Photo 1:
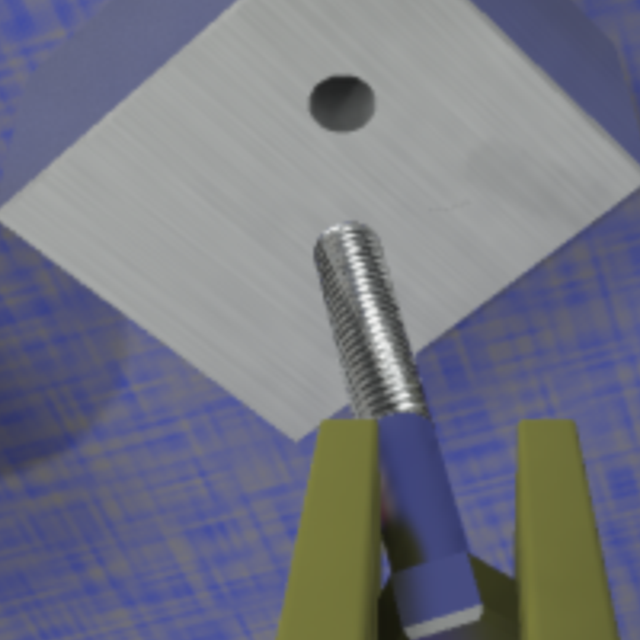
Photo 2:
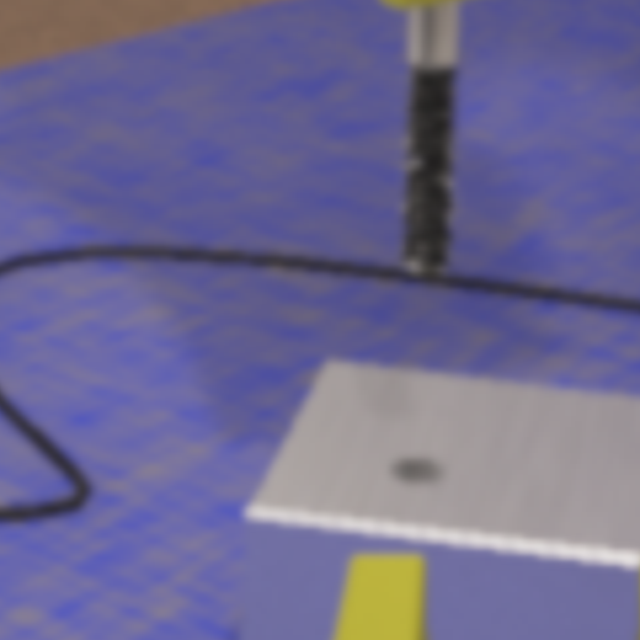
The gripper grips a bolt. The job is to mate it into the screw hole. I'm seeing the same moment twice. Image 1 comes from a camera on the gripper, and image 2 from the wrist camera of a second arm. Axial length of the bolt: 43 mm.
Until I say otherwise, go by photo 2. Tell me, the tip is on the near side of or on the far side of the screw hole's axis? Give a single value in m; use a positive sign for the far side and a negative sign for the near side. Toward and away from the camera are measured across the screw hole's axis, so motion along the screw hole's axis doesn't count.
-0.0005

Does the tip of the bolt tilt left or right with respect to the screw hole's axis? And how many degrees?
Right, 2°

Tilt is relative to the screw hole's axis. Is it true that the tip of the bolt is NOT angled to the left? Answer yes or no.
yes

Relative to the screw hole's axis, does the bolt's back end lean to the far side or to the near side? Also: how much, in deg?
Far side, 10°

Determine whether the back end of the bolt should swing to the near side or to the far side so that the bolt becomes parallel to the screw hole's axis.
Near side

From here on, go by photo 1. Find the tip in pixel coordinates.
x=346, y=247

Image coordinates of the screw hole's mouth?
x=342, y=103

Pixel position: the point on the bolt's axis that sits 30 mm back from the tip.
x=417, y=514

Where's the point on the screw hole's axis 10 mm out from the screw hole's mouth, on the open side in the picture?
x=344, y=159

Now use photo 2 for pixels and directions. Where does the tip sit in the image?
x=425, y=267

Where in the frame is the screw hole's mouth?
x=417, y=470

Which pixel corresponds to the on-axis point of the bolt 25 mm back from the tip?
x=434, y=39

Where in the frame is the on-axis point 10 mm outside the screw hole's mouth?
x=422, y=390

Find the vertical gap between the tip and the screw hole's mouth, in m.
0.0249 m

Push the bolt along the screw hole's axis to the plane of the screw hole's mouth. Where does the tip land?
x=412, y=472

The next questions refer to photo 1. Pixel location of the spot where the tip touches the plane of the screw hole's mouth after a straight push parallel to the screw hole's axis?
x=342, y=97

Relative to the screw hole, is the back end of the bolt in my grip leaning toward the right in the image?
Yes

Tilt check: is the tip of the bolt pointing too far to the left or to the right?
left
